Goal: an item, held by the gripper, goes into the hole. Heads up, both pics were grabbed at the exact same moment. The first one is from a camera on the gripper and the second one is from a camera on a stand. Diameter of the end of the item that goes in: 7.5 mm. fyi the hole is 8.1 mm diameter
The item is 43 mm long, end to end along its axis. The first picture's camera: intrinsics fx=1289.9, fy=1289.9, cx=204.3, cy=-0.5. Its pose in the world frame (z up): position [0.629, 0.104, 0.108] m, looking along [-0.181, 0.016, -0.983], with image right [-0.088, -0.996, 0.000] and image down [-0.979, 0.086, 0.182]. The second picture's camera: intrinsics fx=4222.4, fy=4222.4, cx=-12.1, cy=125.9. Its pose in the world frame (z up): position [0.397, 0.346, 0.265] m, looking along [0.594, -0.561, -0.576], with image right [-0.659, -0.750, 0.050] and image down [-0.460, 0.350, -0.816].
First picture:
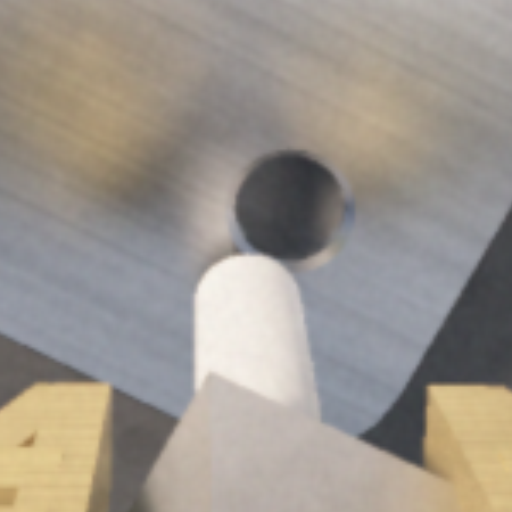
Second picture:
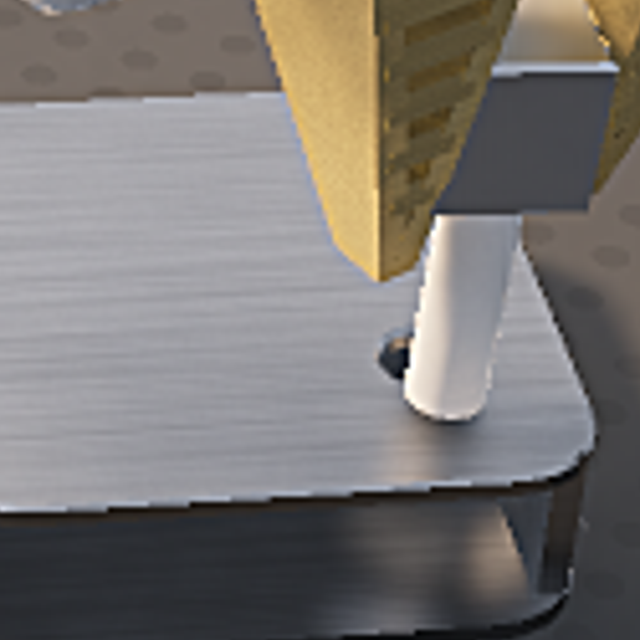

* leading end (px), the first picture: (247, 303)
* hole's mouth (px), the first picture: (290, 211)
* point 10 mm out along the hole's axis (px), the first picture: (300, 265)
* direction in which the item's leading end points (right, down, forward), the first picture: [-0.01, -0.23, 0.97]
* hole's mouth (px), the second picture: (423, 355)
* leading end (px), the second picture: (445, 392)
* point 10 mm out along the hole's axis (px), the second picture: (434, 271)
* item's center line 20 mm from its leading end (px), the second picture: (478, 223)
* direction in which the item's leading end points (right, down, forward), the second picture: [-0.08, 0.80, 0.60]
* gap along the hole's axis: 1.3 mm
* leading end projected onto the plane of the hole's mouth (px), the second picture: (443, 403)
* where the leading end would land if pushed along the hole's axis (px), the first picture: (247, 296)

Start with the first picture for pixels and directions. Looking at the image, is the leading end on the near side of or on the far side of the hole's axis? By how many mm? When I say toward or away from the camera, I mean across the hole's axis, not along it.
6.0 mm to the far side

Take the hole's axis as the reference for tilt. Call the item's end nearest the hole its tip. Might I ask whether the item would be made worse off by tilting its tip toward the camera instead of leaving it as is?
Yes

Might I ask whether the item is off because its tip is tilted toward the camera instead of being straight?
Yes

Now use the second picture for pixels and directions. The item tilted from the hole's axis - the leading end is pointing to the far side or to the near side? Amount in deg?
1.4 degrees to the far side
